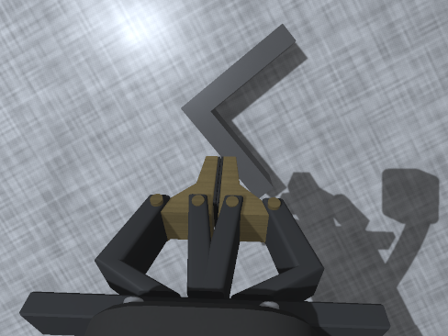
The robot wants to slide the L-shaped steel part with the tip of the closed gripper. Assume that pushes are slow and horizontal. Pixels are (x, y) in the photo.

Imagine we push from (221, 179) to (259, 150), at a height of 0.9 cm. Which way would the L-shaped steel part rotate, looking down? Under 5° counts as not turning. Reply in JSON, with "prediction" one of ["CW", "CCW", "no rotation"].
{"prediction": "CCW"}

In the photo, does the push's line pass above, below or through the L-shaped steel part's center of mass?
Below it

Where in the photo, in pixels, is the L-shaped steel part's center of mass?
(236, 109)
